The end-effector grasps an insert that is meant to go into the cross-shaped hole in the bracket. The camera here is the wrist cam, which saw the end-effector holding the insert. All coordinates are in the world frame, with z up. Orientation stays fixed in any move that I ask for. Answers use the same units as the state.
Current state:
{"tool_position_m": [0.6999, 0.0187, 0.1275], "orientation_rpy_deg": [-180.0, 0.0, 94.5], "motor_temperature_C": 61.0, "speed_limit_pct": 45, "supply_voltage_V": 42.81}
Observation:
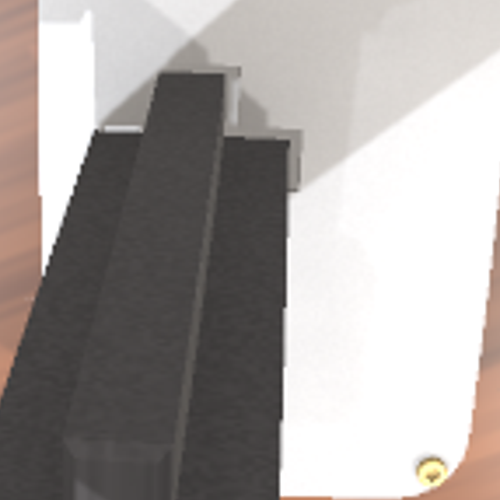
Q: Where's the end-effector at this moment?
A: [0.6999, 0.0187, 0.1275]

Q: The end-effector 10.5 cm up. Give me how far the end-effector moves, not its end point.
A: [0.0000, 0.0000, 0.1050]
